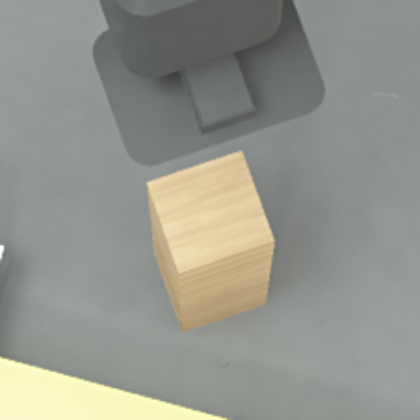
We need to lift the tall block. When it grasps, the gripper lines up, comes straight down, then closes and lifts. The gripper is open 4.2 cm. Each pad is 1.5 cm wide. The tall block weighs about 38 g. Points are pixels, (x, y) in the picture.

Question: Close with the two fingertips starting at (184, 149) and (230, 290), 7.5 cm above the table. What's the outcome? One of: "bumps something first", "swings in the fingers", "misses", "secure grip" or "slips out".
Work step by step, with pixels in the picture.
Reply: Way in: clear.
The fingers overlap it by 1.2 cm from their tips.
Width at the pads: 2.6 cm
Once gripped, the pads press on it head-on.
Weight: about 38 g
Center of mass: (210, 247), 0.1 cm horizontally from the middle of where it's gripped
The pads can hold that.
Answer: secure grip
